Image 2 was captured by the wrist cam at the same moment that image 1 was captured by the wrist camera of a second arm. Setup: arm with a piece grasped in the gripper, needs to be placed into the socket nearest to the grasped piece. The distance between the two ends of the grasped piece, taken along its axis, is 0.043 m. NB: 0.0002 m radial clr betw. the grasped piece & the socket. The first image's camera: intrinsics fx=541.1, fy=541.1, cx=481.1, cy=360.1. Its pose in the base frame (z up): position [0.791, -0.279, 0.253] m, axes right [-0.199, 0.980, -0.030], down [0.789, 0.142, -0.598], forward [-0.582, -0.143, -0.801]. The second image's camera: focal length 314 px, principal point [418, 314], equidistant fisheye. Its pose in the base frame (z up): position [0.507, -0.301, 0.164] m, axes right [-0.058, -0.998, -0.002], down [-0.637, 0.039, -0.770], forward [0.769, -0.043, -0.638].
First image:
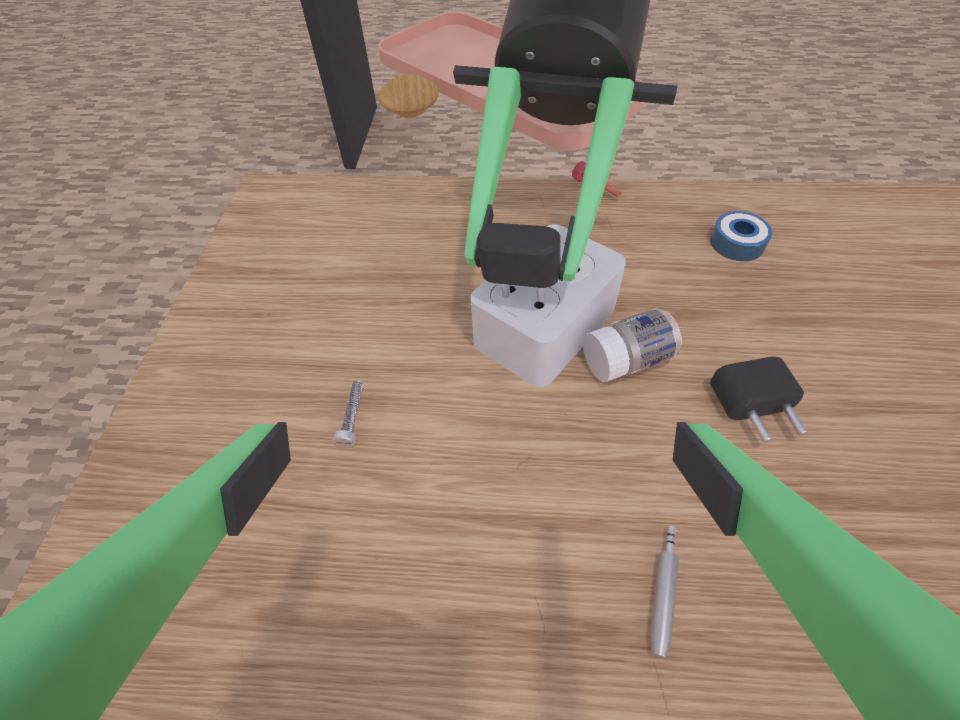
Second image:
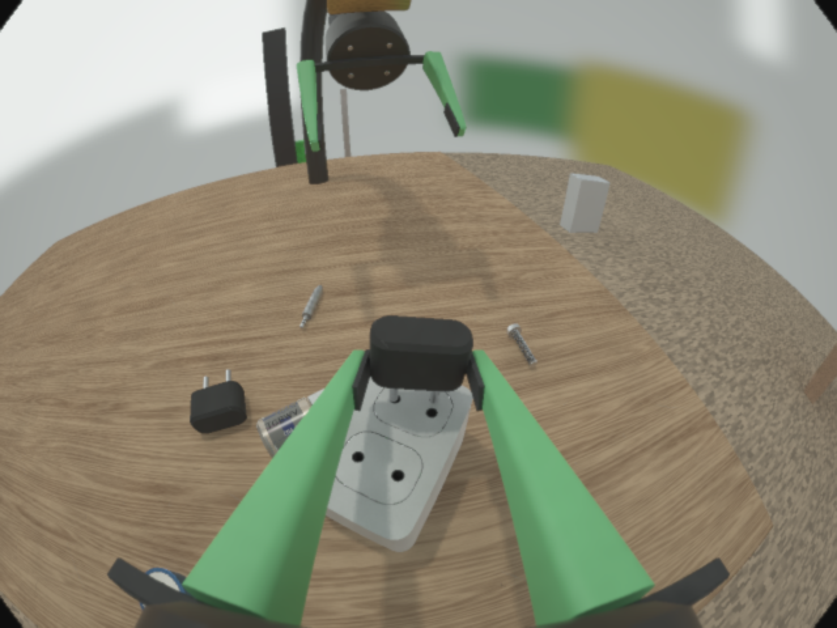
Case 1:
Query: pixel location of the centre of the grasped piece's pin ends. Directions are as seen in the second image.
[413, 399]

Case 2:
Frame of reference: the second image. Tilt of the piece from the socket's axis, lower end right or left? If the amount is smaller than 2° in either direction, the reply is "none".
left

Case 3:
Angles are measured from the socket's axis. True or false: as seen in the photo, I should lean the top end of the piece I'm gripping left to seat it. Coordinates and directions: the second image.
True

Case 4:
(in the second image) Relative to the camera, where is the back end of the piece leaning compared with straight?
Away from the camera

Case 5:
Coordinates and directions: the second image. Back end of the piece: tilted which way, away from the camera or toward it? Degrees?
Away from the camera, 2°

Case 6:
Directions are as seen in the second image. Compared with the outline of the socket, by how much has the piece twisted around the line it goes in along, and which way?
Anticlockwise, 25°.

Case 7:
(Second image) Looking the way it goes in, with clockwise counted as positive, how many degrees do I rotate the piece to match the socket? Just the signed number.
+25

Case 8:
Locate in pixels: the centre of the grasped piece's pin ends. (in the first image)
[523, 297]

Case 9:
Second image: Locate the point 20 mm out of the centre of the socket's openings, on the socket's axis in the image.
[412, 379]

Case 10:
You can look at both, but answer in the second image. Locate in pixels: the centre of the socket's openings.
[413, 405]

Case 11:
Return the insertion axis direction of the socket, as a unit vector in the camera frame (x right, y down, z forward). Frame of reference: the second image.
[0.00, 0.77, 0.64]

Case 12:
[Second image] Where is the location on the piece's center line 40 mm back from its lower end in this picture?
[421, 336]

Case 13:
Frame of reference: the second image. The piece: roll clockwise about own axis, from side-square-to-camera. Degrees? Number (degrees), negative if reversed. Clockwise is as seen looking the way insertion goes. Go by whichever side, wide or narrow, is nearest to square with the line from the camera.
-5

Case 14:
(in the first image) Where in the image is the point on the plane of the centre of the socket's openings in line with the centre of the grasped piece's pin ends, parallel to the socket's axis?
[523, 299]

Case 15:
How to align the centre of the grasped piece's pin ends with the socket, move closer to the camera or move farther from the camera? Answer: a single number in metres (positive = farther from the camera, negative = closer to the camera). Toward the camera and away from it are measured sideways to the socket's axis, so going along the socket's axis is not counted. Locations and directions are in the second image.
-0.002

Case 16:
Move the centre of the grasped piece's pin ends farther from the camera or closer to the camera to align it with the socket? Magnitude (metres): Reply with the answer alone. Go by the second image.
closer, 0.002 m

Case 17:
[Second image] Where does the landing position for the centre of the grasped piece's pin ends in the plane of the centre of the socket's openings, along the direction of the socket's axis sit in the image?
[413, 401]

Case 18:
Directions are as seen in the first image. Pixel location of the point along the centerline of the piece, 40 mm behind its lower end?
[517, 240]

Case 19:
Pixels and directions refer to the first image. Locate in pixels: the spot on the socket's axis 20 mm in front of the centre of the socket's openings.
[526, 269]

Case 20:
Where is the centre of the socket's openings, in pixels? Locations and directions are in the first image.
[524, 296]

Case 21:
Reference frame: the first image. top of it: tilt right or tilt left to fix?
right
